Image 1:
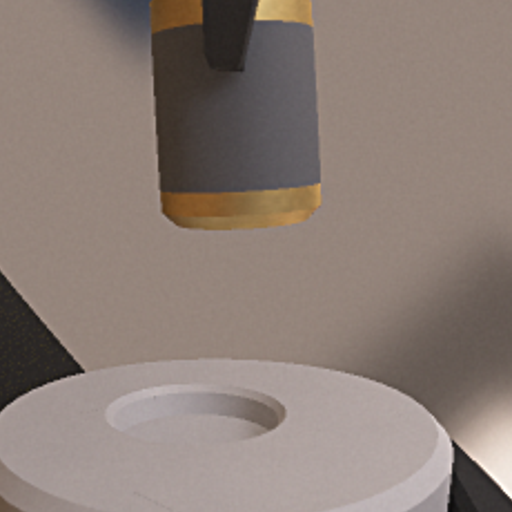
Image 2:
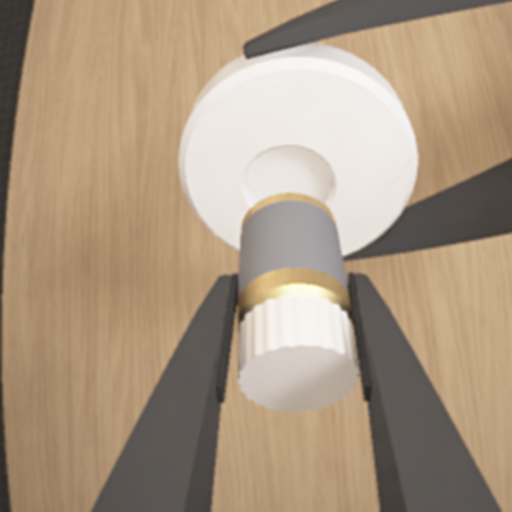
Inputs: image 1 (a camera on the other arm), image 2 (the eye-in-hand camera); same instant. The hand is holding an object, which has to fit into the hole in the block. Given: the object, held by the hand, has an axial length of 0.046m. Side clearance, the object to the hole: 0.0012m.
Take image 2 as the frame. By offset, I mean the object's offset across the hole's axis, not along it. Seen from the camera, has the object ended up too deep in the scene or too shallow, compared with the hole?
Too shallow

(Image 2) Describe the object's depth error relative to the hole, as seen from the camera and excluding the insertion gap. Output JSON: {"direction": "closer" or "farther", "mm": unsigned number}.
{"direction": "closer", "mm": 7}

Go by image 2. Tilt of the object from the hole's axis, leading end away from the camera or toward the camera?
Toward

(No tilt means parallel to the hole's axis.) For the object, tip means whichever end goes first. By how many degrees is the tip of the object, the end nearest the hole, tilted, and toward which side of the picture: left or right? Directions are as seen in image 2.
2° to the left

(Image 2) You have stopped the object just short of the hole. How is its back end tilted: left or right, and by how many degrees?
Right, 2°
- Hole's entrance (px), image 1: (195,411)
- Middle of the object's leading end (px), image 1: (241,220)
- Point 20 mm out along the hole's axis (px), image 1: (195,283)
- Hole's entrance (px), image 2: (289,186)
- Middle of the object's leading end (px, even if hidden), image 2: (288,226)
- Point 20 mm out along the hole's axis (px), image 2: (289,226)
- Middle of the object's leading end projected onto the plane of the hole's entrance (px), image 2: (288,165)
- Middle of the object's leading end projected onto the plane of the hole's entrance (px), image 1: (240,413)

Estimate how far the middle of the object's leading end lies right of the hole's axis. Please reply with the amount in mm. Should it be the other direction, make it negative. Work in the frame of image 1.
7

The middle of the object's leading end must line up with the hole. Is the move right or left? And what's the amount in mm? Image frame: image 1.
Left, 7 mm

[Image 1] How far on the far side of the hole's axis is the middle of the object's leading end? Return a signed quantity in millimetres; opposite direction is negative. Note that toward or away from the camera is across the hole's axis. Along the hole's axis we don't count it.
-1

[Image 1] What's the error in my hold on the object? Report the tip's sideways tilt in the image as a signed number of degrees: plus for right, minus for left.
3°

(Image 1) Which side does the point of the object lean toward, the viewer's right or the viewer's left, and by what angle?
The viewer's right, 3°
